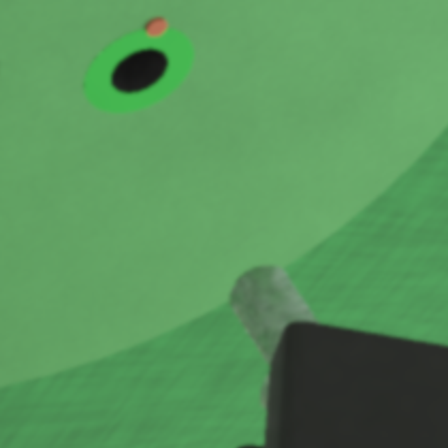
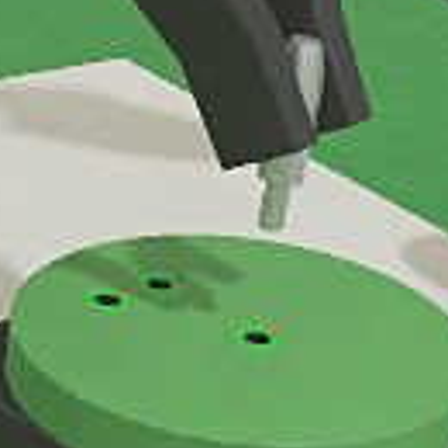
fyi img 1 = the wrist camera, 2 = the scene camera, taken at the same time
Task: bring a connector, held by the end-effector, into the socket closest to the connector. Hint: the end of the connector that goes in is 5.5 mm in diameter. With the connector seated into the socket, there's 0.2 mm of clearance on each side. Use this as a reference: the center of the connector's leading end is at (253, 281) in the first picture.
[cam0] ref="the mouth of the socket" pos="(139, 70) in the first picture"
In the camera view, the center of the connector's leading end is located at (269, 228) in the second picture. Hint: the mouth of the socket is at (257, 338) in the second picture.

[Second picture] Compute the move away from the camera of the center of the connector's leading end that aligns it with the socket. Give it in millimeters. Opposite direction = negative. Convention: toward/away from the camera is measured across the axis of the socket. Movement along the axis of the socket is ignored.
-0.4
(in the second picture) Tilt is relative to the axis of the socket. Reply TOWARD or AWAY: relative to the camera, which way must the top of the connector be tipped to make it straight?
TOWARD
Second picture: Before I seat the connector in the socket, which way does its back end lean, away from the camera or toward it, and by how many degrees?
Away from the camera, by 5 degrees.
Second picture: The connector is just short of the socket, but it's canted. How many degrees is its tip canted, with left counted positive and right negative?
+4°
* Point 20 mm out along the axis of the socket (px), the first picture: (231, 233)
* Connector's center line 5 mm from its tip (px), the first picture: (279, 322)
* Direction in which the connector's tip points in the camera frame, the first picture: [-0.51, -0.73, 0.46]
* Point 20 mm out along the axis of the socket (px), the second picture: (268, 252)
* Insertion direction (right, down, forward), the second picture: [-0.10, 0.91, 0.41]
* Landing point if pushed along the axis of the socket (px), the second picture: (255, 337)
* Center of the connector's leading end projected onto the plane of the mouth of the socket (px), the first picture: (133, 71)
